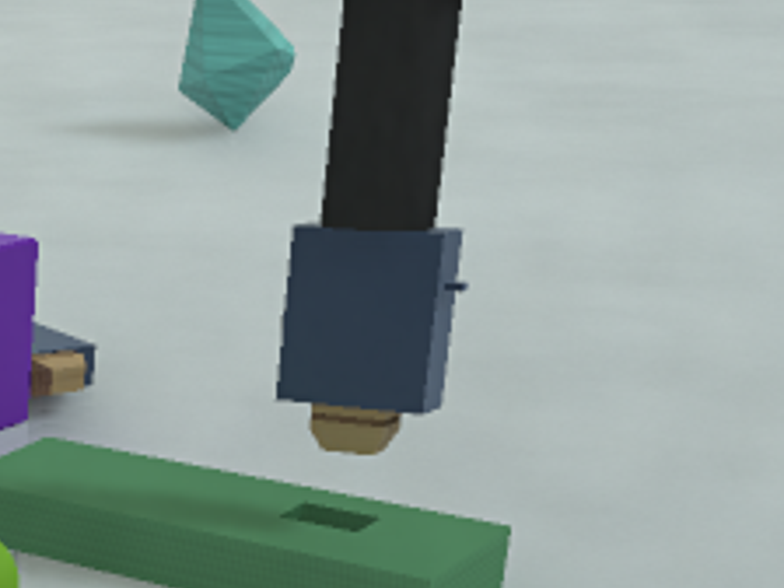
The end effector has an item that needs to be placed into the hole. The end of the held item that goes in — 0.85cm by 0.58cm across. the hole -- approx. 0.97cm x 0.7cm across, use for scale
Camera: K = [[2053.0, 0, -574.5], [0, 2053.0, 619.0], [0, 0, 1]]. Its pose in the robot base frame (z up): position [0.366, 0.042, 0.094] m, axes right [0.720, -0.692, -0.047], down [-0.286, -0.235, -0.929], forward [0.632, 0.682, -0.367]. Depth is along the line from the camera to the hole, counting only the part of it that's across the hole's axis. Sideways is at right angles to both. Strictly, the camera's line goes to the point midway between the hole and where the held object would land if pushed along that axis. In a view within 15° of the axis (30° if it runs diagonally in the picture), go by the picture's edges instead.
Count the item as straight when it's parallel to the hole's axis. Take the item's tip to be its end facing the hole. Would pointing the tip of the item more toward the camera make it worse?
Yes
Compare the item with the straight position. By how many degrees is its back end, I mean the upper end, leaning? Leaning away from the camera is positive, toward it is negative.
+6°
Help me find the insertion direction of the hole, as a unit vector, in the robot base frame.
[0.00, 0.00, -1.00]
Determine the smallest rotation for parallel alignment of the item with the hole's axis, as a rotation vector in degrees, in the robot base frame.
[3, -6, 0]
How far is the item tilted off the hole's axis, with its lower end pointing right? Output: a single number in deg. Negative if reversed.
+1
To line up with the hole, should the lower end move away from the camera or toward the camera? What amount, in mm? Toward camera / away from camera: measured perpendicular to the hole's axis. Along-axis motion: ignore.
0 mm
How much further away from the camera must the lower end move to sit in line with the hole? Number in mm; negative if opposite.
0
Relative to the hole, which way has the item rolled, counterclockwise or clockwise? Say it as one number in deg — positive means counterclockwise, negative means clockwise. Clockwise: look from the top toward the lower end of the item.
+3
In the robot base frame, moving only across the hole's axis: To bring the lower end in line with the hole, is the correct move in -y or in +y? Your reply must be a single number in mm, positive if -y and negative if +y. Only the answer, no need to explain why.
-2
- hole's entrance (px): [329, 517]
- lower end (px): [352, 450]
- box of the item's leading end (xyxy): [321, 445, 383, 455]
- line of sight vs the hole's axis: 72°
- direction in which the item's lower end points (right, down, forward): [0.01, 0.96, 0.27]
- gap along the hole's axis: 9 mm
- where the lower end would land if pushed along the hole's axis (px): [343, 519]
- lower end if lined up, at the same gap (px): [338, 448]
